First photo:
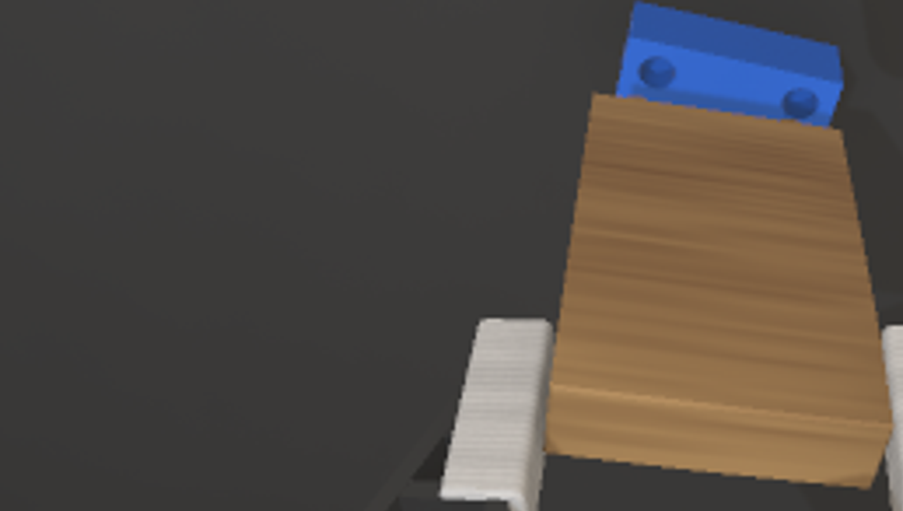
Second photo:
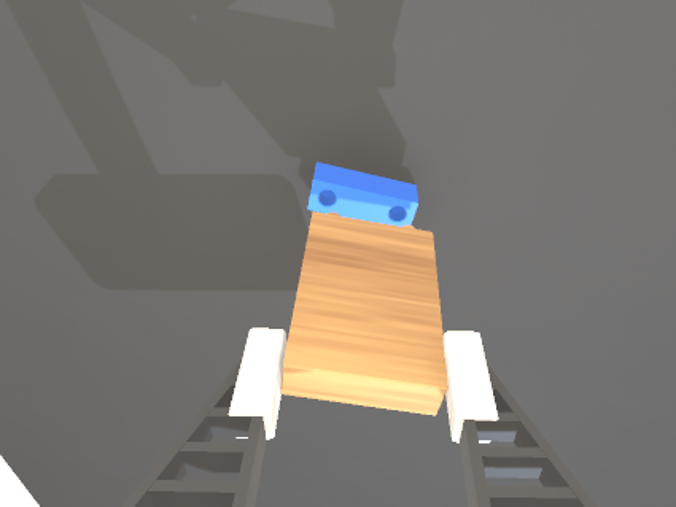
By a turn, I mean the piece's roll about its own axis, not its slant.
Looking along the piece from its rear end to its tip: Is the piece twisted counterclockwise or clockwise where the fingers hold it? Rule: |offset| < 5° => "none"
Clockwise
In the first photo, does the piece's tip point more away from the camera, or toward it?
Away
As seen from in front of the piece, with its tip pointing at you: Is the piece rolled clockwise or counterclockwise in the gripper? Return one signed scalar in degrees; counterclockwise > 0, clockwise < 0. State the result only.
9.6
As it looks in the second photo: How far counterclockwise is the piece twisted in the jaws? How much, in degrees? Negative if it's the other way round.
-9.6
